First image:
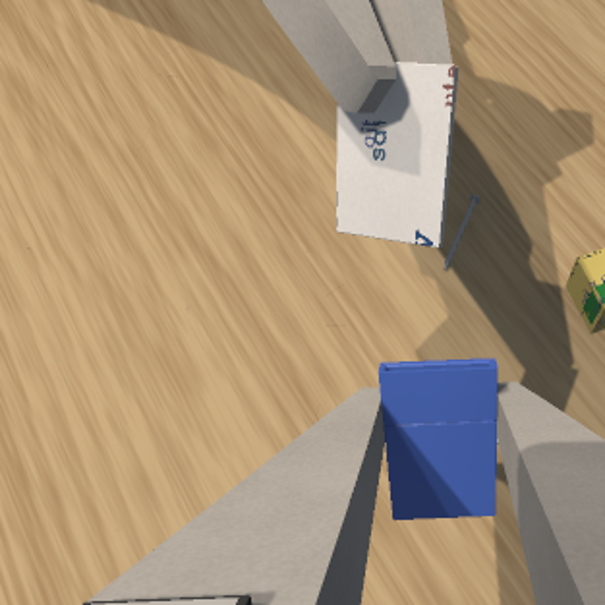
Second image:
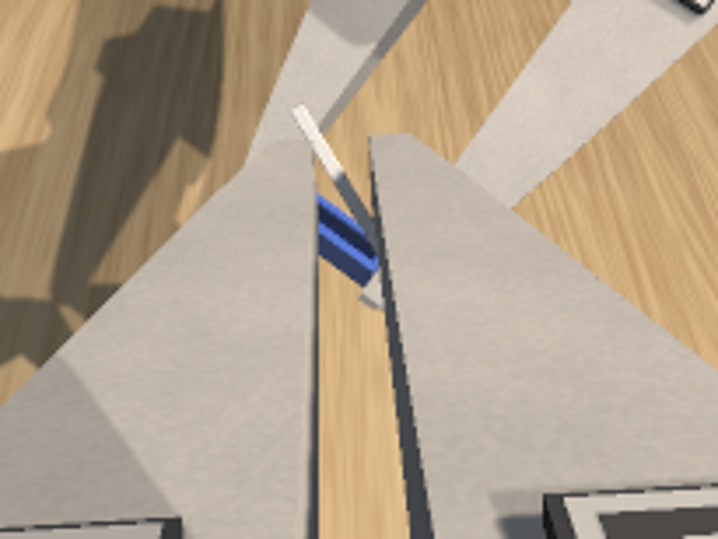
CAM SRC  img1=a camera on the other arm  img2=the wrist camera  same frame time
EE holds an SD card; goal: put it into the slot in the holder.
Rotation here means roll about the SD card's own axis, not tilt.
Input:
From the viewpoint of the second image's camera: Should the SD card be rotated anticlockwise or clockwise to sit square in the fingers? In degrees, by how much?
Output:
Clockwise, 27 deg
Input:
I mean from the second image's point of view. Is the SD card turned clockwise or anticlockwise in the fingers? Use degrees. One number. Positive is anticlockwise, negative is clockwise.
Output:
27
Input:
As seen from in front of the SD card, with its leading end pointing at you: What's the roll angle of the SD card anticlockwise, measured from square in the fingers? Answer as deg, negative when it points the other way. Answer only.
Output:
-27
